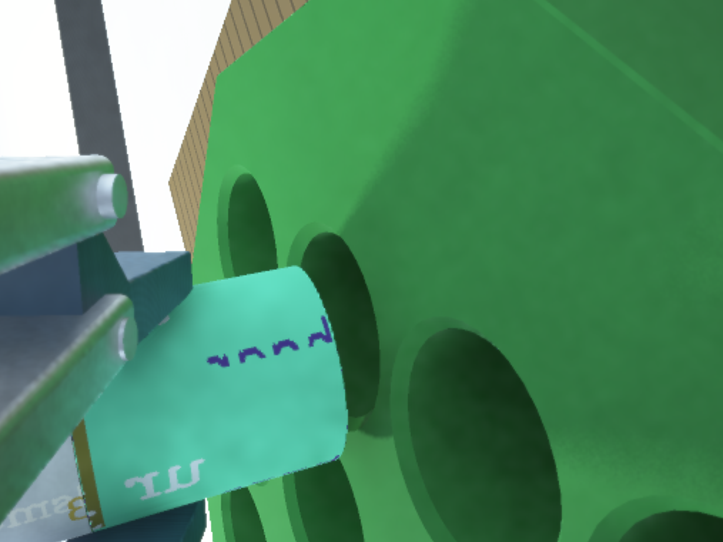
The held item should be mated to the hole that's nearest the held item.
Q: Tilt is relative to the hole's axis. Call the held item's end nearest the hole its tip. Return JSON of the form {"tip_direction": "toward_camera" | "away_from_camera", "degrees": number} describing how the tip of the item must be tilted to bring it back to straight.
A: {"tip_direction": "away_from_camera", "degrees": 8}
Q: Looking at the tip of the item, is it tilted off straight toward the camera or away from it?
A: Toward
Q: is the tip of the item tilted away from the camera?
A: no
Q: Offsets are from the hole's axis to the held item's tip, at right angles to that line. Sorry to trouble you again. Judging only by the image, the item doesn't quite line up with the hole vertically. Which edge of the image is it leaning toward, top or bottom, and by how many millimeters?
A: Bottom, 5.3 mm
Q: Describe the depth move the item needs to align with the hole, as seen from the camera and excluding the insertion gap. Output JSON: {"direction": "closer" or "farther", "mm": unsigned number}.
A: {"direction": "farther", "mm": 3.9}
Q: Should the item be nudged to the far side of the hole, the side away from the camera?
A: Yes
